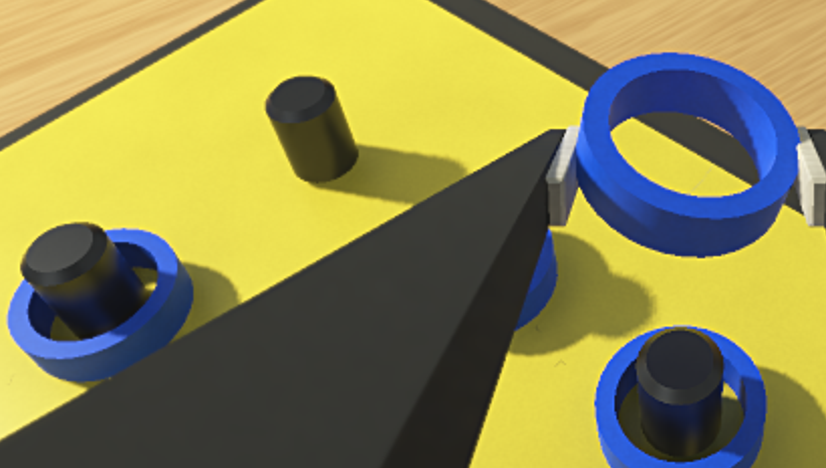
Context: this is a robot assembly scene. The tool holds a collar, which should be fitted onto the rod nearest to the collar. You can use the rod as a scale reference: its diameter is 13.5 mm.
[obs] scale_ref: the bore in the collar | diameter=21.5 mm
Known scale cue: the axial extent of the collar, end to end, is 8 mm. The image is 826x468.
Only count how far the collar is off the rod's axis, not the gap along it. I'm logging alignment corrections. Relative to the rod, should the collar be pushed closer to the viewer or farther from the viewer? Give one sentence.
It should be pushed closer to the viewer.

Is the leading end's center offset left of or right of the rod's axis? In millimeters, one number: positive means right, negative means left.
0.5

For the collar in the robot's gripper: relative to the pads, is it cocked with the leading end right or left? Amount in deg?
12.5 degrees left

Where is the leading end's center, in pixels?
(680, 171)

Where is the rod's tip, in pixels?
(679, 359)

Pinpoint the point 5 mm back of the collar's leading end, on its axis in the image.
(688, 145)

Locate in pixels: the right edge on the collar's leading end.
(782, 184)

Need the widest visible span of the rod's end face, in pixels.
68

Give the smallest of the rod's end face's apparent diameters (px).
59

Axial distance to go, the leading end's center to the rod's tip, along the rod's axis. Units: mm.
34.9 mm

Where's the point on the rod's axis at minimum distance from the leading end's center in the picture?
(676, 213)

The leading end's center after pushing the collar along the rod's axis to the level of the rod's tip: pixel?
(682, 319)

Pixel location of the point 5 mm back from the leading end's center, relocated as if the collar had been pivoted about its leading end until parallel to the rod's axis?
(679, 144)
